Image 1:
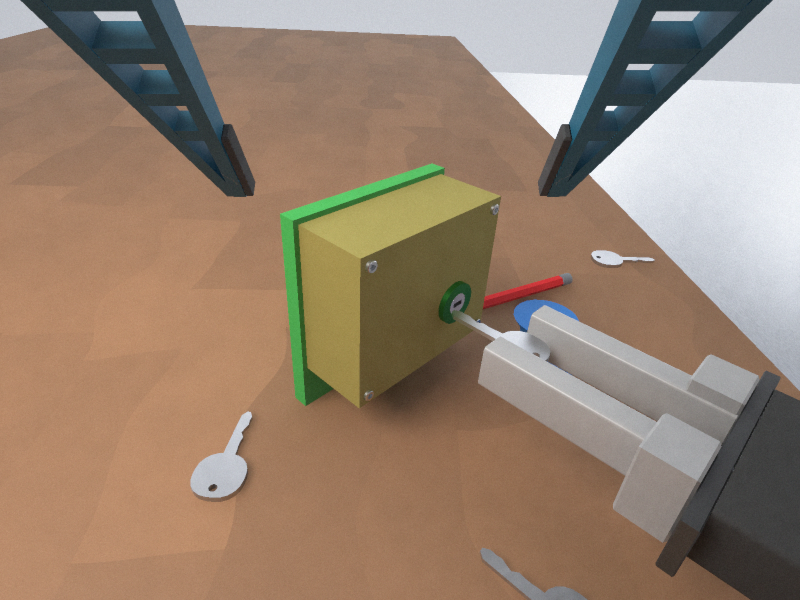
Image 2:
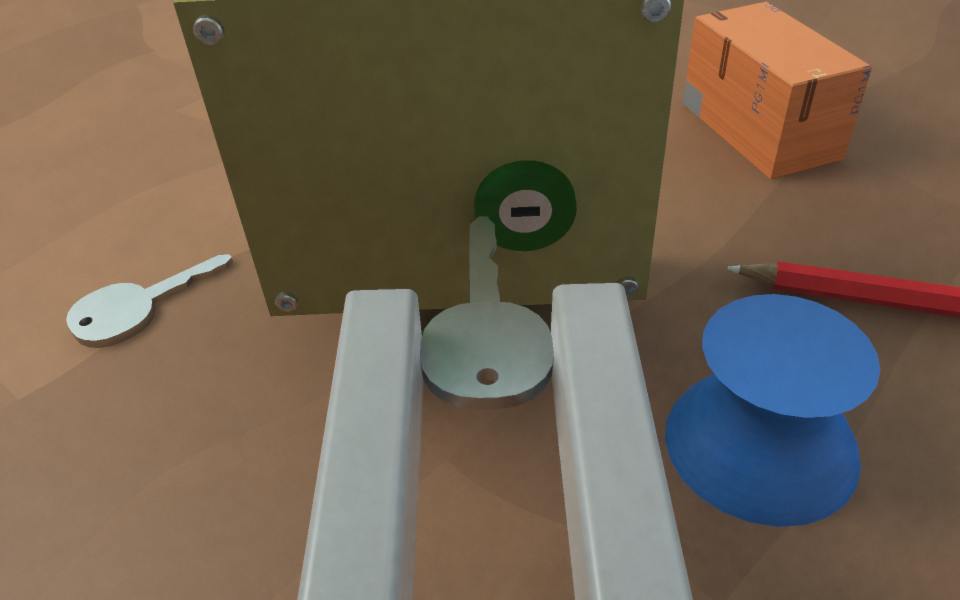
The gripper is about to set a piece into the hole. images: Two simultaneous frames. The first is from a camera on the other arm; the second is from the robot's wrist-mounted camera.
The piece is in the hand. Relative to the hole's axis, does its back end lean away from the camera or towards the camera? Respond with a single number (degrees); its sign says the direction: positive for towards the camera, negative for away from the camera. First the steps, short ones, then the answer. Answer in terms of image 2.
If it were straight, the piece would be seen about 37° from end-on
It's seen about 37° from end-on
Its back end leans 37 - 37 = 0°
Answer: 0

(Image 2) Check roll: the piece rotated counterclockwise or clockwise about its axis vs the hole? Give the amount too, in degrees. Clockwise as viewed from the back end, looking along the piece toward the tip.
clockwise, 1 degree

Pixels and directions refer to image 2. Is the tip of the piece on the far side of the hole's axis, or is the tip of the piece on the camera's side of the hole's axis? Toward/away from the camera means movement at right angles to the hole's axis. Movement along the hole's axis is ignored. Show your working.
Image 2: tip at [483, 220], hole at [525, 211]
Image 1: tip at [452, 312], hole at [457, 303]
Let g be the gap along the axis, d the offset away from image 2's camera, and s the offset to the right in image 2
s ≈ -9.7 mm
In image 2 it looks 1.0 mm out along the axis: 0.6 g + 0.8 d + 0.04 s = 1.0
In image 1 it looks 0.0 mm out along the axis: 0.88 g + 0.3 d + 0.36 s = 0.0
Solving: g = 4.5 mm, d = -1.7 mm
Answer: camera's side

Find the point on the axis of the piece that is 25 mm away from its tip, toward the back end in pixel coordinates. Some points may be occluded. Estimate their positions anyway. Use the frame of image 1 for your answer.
[493, 334]

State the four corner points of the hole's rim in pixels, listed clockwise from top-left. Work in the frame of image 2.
[510, 207], [540, 206], [540, 215], [511, 217]

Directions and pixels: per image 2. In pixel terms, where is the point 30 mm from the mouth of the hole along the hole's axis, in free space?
[533, 300]

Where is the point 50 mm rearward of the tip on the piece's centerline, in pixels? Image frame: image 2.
[487, 390]

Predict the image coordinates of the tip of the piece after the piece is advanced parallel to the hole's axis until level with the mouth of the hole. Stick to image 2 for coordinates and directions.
[482, 208]

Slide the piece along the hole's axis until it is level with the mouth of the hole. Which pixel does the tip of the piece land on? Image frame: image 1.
[445, 308]

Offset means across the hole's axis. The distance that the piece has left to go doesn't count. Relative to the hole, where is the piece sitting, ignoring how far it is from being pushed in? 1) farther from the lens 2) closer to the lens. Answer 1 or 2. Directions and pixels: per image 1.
2

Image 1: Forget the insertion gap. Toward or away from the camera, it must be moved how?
Away from the camera

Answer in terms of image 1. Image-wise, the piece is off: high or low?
Low

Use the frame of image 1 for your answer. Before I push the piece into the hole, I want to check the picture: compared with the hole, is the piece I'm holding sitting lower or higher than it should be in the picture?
lower

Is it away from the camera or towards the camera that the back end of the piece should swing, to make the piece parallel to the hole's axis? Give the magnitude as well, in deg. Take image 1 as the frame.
0 degrees

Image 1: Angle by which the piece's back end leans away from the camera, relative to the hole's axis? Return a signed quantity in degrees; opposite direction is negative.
0
